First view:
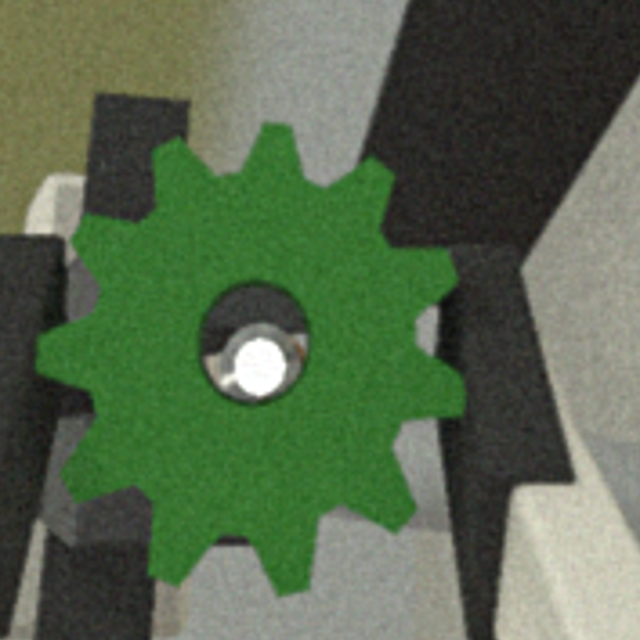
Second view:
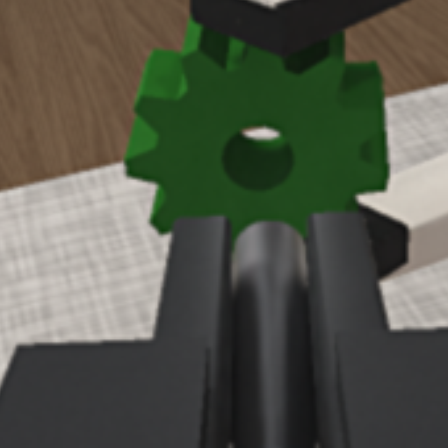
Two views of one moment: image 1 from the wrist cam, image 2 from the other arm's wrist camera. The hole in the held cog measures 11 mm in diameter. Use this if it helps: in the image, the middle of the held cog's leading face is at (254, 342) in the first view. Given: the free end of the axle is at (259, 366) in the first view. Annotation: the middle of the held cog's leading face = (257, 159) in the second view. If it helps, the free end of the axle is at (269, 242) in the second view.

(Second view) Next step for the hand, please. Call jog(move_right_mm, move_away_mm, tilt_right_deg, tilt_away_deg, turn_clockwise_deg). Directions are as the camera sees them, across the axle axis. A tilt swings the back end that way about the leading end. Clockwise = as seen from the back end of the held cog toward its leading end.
jog(1.4, -0.1, -3, -2, 0)
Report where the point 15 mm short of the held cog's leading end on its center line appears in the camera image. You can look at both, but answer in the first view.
(254, 342)
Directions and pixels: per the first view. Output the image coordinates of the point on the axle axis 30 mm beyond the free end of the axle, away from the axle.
(250, 353)
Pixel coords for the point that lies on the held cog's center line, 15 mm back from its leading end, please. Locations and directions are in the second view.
(262, 114)
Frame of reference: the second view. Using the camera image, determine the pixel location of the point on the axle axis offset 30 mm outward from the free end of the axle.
(266, 132)
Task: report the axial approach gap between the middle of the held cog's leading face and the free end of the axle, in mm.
22.2 mm
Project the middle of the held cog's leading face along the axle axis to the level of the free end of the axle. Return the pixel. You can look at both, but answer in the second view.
(259, 243)
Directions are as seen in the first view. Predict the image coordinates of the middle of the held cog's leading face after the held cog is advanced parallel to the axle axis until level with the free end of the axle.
(260, 353)
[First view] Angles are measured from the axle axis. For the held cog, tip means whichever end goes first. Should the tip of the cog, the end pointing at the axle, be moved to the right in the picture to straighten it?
Yes
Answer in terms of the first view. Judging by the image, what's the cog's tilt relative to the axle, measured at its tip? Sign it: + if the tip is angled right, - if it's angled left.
-2°
